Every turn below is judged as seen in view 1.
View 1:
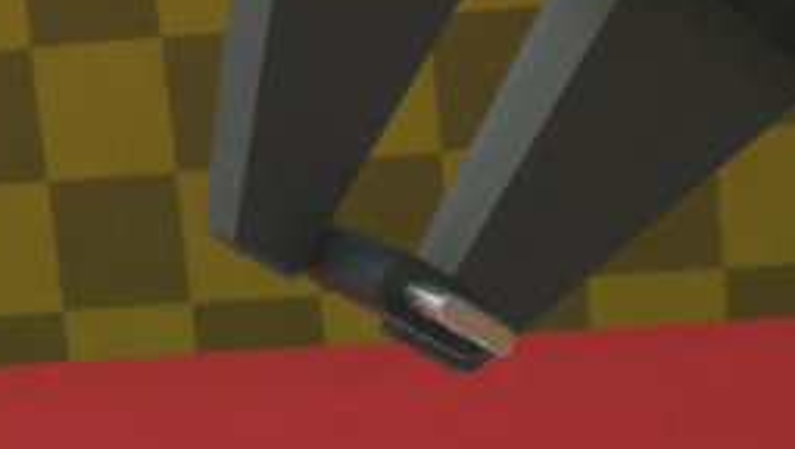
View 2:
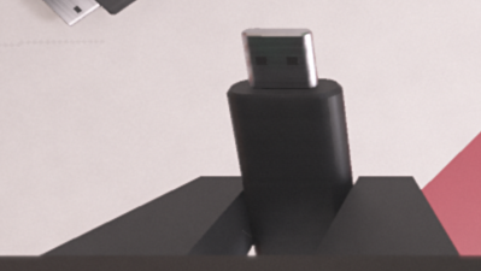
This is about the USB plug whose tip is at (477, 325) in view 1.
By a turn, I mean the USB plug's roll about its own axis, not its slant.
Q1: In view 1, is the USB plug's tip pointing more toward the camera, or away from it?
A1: Toward
